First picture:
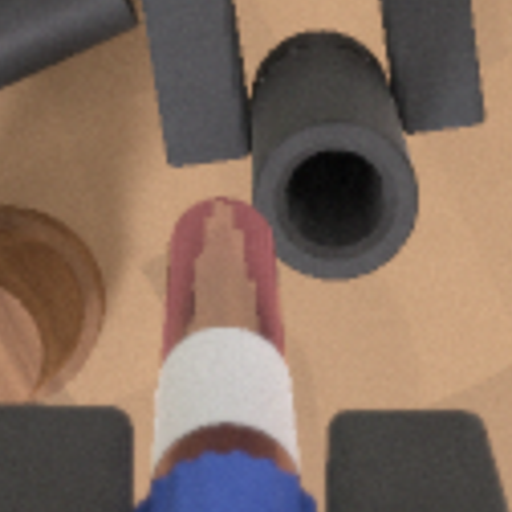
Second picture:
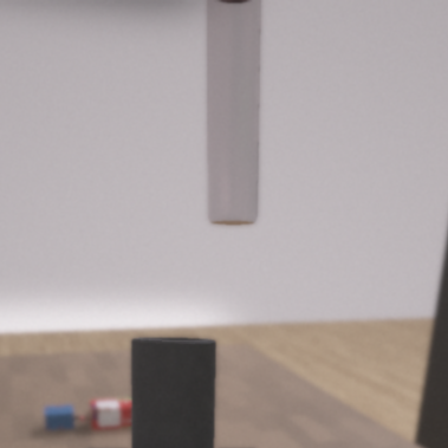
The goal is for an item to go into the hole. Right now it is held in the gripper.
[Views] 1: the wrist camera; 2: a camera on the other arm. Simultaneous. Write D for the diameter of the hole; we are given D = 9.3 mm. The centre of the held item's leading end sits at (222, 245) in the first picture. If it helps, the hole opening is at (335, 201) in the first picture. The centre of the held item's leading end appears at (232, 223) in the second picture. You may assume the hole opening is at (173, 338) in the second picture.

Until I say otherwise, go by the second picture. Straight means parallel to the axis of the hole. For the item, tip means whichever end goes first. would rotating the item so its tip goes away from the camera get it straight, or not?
no
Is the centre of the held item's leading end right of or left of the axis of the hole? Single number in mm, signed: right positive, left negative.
10
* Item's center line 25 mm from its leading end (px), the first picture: (223, 344)
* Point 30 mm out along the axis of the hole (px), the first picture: (352, 312)
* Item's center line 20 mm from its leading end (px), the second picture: (233, 91)
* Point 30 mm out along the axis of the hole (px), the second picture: (175, 158)
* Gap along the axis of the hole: 20 mm
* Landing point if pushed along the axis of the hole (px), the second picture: (229, 340)
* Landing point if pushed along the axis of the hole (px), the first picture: (224, 179)
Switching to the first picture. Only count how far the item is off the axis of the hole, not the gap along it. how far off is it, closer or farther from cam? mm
closer, 3 mm
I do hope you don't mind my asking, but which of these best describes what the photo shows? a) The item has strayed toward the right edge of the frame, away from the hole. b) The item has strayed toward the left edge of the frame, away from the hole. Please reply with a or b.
b
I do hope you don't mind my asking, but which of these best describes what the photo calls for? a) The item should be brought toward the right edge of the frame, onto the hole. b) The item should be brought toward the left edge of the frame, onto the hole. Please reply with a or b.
a
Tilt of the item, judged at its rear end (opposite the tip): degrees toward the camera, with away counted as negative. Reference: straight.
1.8°
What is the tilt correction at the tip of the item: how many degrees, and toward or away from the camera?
1.8° toward the camera
